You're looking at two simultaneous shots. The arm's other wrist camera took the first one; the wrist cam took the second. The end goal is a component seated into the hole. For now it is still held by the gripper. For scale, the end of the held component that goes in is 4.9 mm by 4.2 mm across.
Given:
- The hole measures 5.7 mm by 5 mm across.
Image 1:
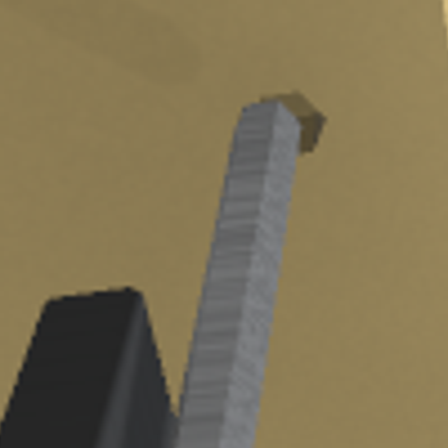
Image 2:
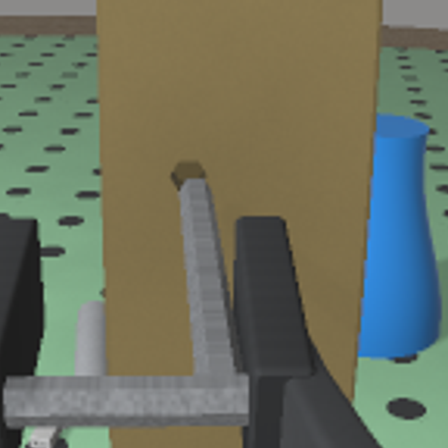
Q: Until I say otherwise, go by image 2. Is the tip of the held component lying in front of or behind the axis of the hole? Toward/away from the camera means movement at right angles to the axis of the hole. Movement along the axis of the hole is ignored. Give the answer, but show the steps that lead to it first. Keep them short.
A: Image 2: tip at (195, 190), hole at (188, 176)
Image 1: tip at (267, 127), hole at (287, 125)
Let g be the gap along the axis, d the offset away from image 2's camera, and s the offset to the right in image 2
s ≈ 0.9 mm
In image 2 it looks 2.2 mm out along the axis: 0.32 g + 0.95 d - 0.01 s = 2.2
In image 1 it looks 0.3 mm out along the axis: 0.47 g - 0.83 d + 0.29 s = 0.3
Solving: g = 2.6 mm, d = 1.4 mm
Final answer: Behind
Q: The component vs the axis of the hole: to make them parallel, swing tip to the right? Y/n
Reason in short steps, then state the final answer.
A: Tip at (195, 190)
50 mm back along its center line: (216, 354)
If it were straight, that would be at (203, 354)
The difference has a component of 13.8 px to the right
At about 9.68 px/mm, that's 13.8 / 9.68 = 1.4 mm
Its back end leans asin(1.4 / 50) = 2° that way, so its tip points to the left
Final answer: Yes
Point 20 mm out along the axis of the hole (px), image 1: (271, 273)
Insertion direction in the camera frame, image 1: [-0.01, -0.57, 0.82]
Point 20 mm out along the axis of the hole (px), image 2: (190, 225)
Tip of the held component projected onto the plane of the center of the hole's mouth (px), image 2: (195, 185)
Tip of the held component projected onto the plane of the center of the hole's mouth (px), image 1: (269, 110)
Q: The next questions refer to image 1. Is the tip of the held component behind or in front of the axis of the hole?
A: In front
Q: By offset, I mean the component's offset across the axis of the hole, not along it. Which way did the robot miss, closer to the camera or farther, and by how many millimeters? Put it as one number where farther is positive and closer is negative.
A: -1.0 mm
